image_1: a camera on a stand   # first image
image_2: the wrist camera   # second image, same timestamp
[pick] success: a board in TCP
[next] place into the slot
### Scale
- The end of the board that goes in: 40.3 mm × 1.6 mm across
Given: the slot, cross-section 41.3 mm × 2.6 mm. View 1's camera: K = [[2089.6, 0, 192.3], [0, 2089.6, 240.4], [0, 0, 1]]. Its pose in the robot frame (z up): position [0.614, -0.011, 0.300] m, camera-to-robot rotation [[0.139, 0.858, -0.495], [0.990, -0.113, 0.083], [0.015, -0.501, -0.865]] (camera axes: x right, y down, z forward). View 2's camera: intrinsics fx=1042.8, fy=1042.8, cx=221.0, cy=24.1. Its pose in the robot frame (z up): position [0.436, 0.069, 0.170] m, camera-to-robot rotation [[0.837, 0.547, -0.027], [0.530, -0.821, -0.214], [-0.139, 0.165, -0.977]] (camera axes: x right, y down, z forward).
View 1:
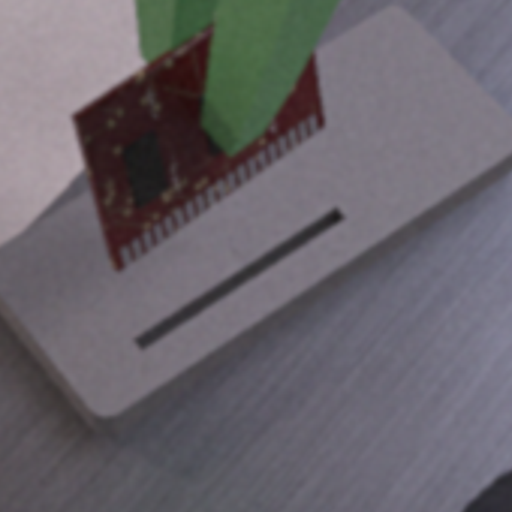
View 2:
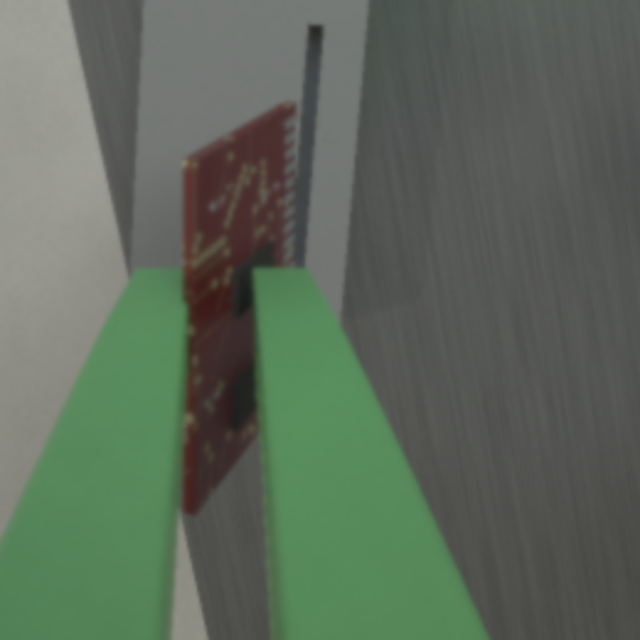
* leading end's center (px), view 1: (221,196)
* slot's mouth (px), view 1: (241,277)
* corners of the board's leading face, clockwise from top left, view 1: (112,267), (318,122), (325,127), (119,273)
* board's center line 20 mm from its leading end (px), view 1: (201,98)
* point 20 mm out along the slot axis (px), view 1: (246,213)
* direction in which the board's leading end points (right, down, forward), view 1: [0.15, 0.67, 0.72]
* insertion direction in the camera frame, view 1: [-0.02, 0.50, 0.87]
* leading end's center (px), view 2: (288,248)
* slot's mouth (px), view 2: (306,150)
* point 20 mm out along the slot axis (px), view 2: (297,190)
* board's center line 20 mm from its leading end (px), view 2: (229,304)
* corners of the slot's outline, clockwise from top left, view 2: (307,23), (324,25), (304,271), (288,270)
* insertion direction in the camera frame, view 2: [0.14, -0.16, 0.98]
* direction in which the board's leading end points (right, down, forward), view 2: [0.41, -0.13, 0.90]
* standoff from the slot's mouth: 29.7 mm
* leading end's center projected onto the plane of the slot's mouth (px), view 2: (302,179)
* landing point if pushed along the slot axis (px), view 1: (216,292)
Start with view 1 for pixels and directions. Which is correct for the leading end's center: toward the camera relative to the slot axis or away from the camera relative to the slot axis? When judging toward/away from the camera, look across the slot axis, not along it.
toward
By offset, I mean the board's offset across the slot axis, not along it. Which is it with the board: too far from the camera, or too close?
Too close to the camera, 3.1 mm.
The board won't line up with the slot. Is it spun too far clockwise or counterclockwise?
It's spun 4° too far counterclockwise.
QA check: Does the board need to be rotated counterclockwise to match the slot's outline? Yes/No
No
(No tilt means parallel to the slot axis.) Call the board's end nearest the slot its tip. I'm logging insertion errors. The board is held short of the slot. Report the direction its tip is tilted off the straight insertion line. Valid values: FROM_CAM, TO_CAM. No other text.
TO_CAM
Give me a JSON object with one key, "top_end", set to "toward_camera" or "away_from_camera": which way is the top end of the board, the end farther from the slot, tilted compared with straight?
{"top_end": "away_from_camera"}
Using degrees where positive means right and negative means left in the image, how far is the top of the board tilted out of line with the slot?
-10°
